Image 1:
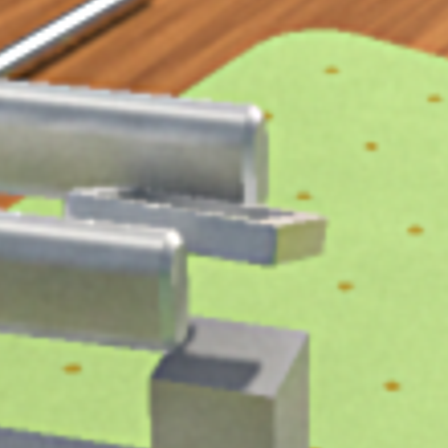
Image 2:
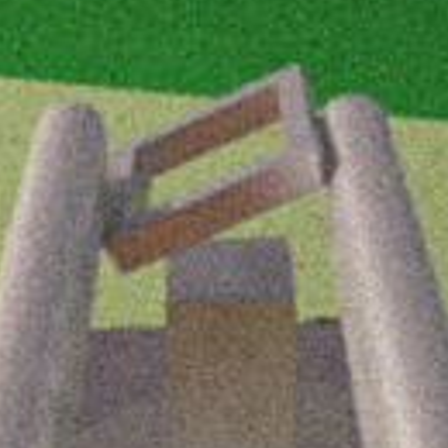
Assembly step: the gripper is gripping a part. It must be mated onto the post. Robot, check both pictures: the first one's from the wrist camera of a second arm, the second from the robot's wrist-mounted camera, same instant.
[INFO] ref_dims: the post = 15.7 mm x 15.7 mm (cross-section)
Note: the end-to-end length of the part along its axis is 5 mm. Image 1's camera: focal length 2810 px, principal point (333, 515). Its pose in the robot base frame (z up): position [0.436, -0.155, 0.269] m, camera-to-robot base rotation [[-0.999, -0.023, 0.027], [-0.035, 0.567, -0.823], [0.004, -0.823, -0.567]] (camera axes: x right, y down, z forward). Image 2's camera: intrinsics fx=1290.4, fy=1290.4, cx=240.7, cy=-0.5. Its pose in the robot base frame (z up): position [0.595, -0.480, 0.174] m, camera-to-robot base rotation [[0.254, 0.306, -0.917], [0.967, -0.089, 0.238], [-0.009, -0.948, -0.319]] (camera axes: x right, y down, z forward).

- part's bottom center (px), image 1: (195, 244)
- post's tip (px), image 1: (229, 354)
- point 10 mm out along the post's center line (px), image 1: (228, 283)
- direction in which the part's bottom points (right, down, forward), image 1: [-0.14, 0.97, 0.18]
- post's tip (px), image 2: (229, 268)
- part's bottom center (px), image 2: (222, 180)
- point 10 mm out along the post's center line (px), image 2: (228, 196)
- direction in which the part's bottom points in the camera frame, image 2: [0.44, 0.86, 0.28]
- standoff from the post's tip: 14.2 mm
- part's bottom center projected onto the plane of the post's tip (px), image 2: (224, 286)
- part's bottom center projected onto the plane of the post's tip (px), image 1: (197, 346)
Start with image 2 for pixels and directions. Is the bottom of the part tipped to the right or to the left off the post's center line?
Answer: right
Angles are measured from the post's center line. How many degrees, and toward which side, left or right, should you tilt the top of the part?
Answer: 25.3 degrees, right
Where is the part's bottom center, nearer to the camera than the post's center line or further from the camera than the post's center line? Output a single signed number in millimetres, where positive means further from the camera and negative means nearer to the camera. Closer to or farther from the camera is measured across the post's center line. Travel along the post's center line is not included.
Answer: -4.3
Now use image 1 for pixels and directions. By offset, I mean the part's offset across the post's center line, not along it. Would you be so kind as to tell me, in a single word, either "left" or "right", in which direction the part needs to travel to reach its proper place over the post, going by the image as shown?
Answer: right
